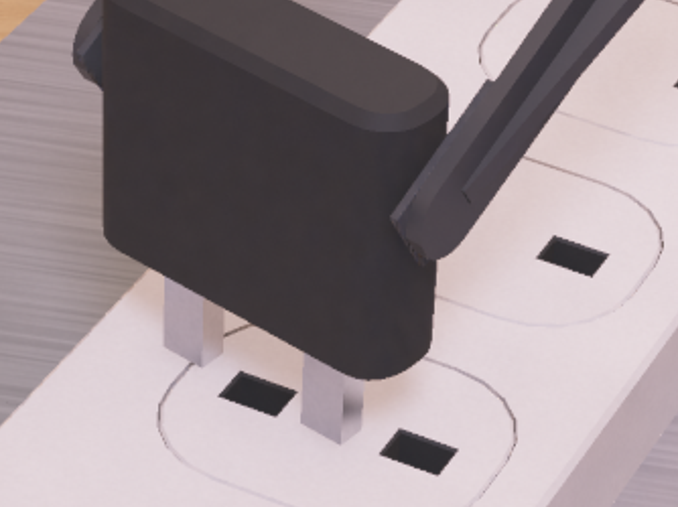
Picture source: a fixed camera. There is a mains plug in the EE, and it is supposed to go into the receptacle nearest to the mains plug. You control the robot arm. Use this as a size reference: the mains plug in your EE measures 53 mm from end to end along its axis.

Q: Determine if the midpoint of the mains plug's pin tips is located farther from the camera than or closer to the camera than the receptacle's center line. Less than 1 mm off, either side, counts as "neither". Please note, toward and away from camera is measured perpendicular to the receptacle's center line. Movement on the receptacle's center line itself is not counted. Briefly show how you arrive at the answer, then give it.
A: Tip at (261,391), receptacle at (337,422)
Gap along the axis ≈ 0.5 mm
Pushed straight in, it lands at (261,394)
Its miss has a component of 25.0 px farther from the camera
Scale that way ≈ 5.21 px/mm
Offset = 25.0 / 5.21 = 4.8 mm
Answer: Farther
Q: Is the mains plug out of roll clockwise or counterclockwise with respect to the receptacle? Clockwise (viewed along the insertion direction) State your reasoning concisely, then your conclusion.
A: Across its tip, its midline runs from (174,342) to (351,440)
Matched to the receptacle, that would run from (160,354) to (364,428)
So it's rolled about 12° clockwise
Answer: Clockwise
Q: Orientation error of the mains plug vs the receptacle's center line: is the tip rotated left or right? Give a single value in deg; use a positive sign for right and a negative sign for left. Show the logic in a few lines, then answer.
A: Tip at (261,391)
50 mm back along its center line: (273,50)
If it were straight, that would be at (273,50)
The difference has a component of 0.0 px left
At about 8.83 px/mm, that's 0.0 / 8.83 = 0.0 mm
Its top leans asin(0.0 / 50) = 0° that way
Answer: 0
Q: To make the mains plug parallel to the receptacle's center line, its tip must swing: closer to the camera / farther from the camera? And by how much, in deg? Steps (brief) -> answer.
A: If it were straight, the mains plug would be seen about 51° from end-on
It's seen about 51° from end-on
Its top leans 51 - 51 = 0°
Answer: 0 degrees
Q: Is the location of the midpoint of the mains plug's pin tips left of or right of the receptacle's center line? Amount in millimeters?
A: Left, 9.5 mm
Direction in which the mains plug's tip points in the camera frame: [-0.08, 0.75, 0.66]
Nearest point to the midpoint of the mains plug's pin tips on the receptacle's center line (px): (337,419)
